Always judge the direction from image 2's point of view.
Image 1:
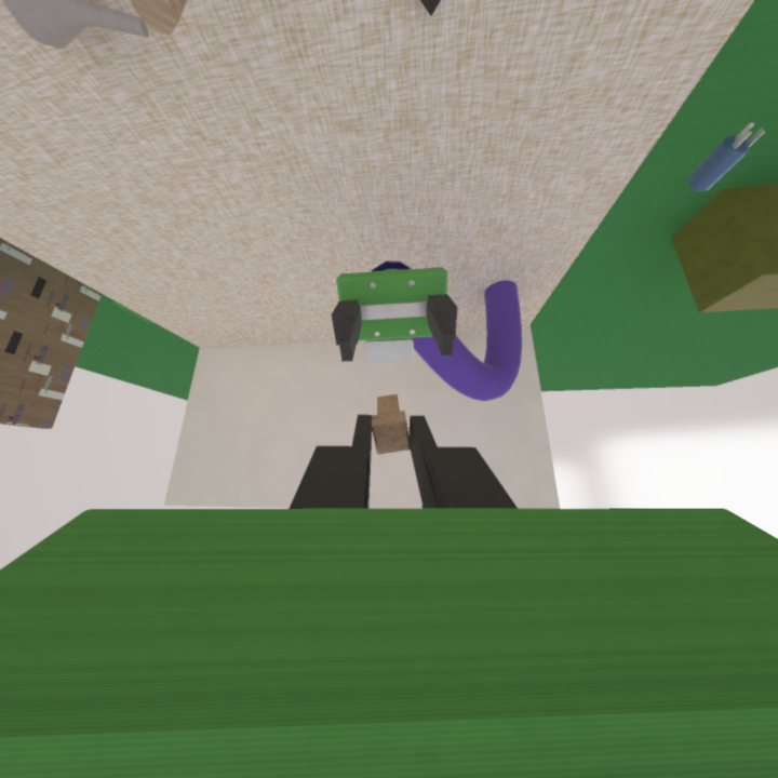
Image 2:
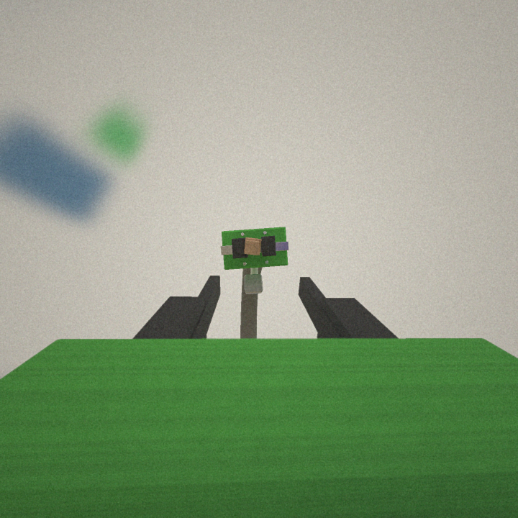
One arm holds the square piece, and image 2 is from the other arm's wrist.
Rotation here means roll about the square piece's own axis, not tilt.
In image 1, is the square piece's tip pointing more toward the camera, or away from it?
away

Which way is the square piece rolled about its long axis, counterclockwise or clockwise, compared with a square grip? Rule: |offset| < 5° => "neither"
clockwise

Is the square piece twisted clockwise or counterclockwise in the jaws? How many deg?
10.8° clockwise
